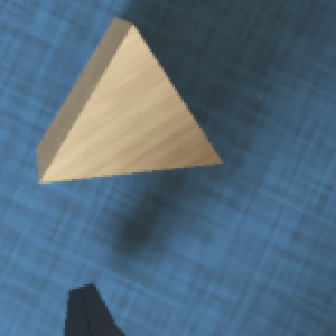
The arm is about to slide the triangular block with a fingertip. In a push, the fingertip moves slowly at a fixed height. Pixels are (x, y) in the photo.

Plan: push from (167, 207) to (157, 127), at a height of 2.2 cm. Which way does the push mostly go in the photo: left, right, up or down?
up

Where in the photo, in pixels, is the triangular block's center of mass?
(122, 110)

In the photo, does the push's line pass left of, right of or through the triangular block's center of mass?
Right of it

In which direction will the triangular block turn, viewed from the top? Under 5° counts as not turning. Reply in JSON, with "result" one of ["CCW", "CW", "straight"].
{"result": "CCW"}
